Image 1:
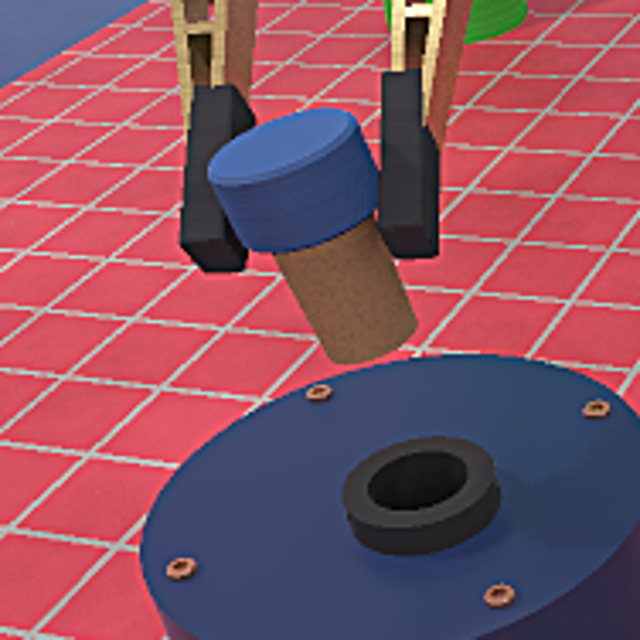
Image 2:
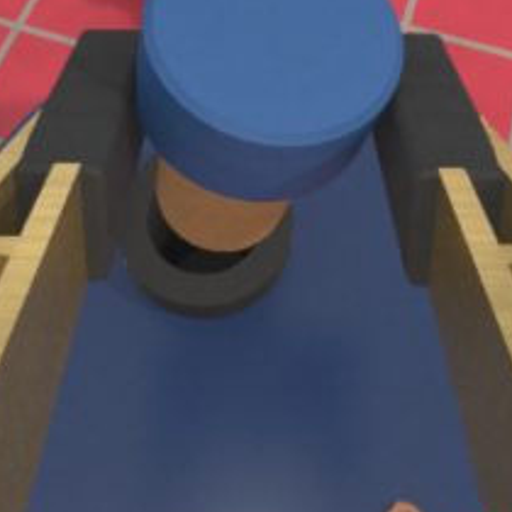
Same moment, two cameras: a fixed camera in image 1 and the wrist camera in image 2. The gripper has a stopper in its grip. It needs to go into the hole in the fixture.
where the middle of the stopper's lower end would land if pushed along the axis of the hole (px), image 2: [226, 261]
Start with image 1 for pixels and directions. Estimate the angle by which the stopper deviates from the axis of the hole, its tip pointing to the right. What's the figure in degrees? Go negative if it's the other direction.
+9
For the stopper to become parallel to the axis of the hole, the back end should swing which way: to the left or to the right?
right
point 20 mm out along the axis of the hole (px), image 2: [199, 169]
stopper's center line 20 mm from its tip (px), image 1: [332, 253]
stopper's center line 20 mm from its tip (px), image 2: [242, 126]
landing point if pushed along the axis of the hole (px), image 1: [405, 459]
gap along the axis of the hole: 30.9 mm
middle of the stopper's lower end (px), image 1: [372, 337]
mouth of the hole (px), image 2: [204, 217]
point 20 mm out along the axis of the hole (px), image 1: [397, 402]
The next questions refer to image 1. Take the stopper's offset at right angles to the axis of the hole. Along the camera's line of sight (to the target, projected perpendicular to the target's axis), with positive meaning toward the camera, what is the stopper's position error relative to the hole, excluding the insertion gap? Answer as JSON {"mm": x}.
{"mm": -9.3}
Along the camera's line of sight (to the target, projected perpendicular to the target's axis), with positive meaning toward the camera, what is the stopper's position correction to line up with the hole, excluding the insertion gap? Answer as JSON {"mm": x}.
{"mm": 9.3}
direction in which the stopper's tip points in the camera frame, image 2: [-0.16, 0.57, 0.81]
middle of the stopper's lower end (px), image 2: [221, 188]
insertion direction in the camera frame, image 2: [0.01, 0.58, 0.82]
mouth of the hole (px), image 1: [418, 480]
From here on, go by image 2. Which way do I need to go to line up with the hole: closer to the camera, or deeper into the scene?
Deeper into the scene.
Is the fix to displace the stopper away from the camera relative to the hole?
Yes
